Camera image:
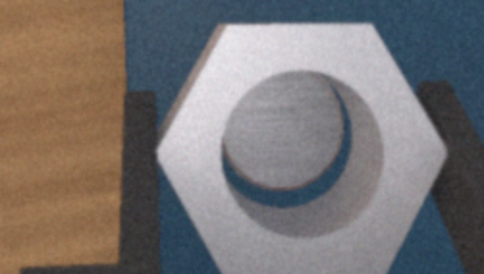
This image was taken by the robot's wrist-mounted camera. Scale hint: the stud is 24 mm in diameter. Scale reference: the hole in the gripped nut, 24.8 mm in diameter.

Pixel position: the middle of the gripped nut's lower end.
(282, 135)

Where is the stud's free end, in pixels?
(281, 126)

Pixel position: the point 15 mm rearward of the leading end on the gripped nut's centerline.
(296, 147)

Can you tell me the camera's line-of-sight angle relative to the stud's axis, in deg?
11 degrees

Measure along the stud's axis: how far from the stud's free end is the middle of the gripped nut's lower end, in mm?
Hard to tell from nearly end-on: probably 0 to 12 mm. A look from the side would settle it.

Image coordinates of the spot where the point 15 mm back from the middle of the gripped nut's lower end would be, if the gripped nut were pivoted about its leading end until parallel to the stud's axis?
(296, 148)

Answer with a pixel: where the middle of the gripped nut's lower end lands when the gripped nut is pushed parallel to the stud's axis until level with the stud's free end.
(276, 130)
